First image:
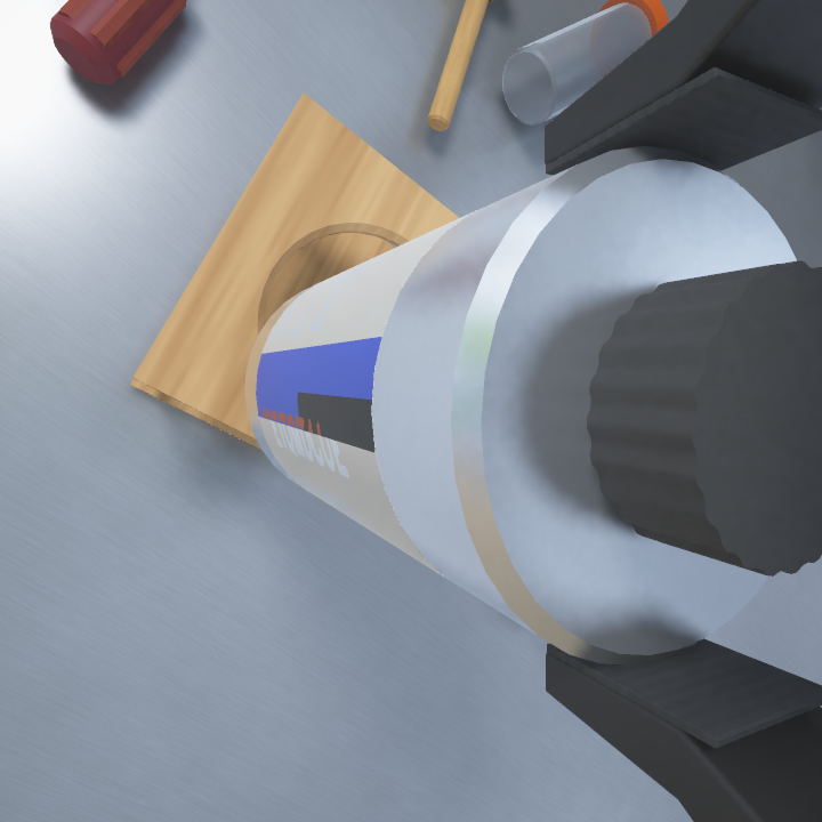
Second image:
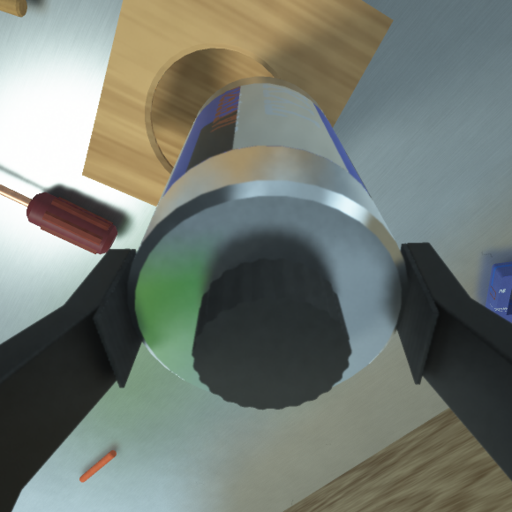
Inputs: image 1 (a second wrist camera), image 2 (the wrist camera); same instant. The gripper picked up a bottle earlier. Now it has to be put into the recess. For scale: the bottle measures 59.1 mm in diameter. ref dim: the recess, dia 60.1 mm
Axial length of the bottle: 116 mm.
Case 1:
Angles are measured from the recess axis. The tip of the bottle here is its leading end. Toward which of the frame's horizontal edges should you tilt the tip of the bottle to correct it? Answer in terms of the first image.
Toward the bottom edge

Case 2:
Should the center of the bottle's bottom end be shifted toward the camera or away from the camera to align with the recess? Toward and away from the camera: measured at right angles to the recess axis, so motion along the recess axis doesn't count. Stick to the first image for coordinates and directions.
Away

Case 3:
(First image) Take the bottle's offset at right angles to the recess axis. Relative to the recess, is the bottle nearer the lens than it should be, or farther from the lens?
Nearer

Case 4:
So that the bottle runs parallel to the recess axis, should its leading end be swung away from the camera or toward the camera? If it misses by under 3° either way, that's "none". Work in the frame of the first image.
none

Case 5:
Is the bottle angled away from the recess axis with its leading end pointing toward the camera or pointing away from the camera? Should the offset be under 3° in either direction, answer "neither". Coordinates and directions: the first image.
neither

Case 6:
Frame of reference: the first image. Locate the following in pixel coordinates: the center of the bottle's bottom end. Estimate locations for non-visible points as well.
[353, 389]

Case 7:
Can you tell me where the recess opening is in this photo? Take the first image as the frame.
[367, 332]

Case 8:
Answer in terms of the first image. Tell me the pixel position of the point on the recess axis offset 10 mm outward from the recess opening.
[381, 328]

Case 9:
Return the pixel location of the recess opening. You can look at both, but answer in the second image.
[220, 128]

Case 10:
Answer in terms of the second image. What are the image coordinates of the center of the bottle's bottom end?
[261, 152]

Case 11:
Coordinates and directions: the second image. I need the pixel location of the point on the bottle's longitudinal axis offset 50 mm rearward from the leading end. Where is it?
[264, 205]

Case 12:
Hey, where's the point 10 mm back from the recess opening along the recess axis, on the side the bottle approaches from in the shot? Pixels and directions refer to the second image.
[217, 135]

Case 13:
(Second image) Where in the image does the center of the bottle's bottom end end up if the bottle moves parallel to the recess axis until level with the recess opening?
[262, 145]

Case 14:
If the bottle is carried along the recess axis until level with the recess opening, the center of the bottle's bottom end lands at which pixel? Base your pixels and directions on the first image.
[342, 390]
